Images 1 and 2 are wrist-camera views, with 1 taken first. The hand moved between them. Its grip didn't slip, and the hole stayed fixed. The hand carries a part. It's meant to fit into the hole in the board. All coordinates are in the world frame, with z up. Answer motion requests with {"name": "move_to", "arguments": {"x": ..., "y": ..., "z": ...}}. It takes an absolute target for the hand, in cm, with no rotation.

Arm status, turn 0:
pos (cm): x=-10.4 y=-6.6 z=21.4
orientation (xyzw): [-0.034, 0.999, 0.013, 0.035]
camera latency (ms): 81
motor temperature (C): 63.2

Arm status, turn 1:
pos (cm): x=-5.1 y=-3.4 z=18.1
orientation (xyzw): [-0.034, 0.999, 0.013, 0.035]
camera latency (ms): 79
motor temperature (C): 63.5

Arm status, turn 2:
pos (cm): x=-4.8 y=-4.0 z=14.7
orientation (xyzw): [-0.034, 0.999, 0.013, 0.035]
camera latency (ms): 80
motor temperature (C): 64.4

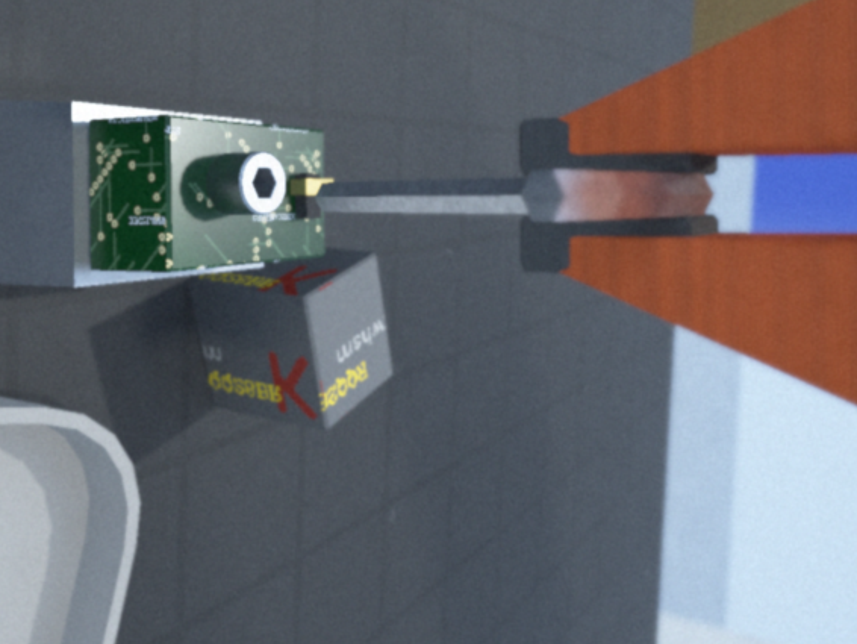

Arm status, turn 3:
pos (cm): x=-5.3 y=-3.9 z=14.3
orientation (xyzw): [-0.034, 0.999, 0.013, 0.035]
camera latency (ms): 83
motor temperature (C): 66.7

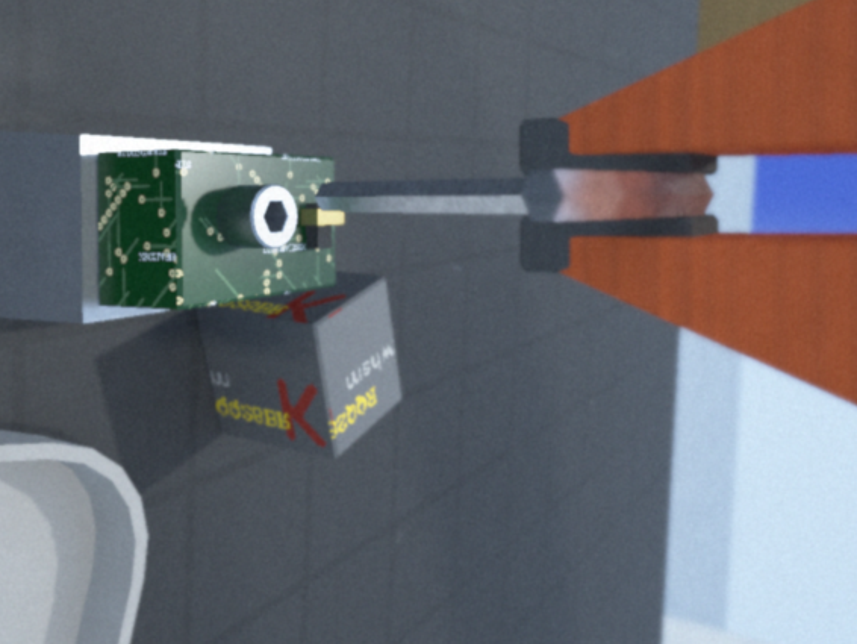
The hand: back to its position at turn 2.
{"name": "move_to", "arguments": {"x": -4.8, "y": -4.0, "z": 14.7}}
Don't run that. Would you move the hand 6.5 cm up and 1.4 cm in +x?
{"name": "move_to", "arguments": {"x": -3.9, "y": -3.9, "z": 20.8}}
